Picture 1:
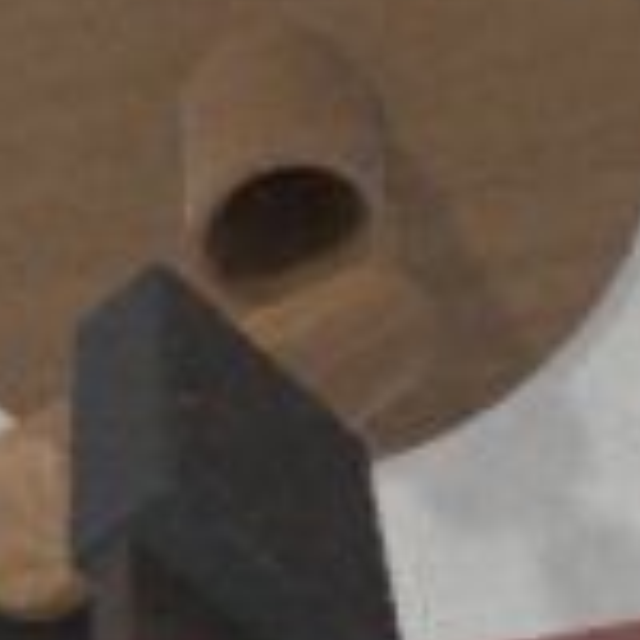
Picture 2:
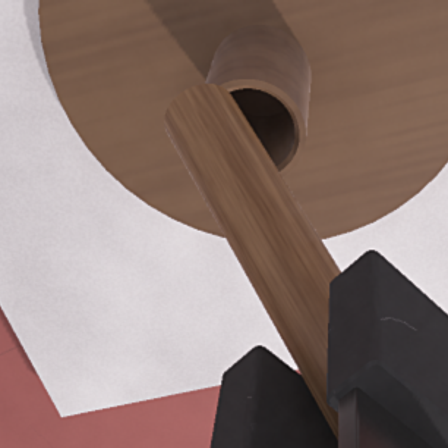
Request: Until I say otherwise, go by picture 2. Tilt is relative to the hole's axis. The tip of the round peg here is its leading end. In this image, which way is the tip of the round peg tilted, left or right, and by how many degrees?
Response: Left, 31 degrees
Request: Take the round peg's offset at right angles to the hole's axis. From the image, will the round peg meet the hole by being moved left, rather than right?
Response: No
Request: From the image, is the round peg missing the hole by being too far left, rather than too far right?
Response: Yes
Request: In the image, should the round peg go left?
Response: No
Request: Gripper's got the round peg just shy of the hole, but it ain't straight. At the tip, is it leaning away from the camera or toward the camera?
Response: Toward
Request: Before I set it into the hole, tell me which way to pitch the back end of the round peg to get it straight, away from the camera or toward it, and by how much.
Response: Toward the camera by 11°
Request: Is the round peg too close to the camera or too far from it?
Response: Too close
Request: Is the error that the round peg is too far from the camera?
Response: No
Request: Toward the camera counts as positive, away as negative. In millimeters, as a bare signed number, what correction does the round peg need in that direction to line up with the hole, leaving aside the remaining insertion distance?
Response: -4.6
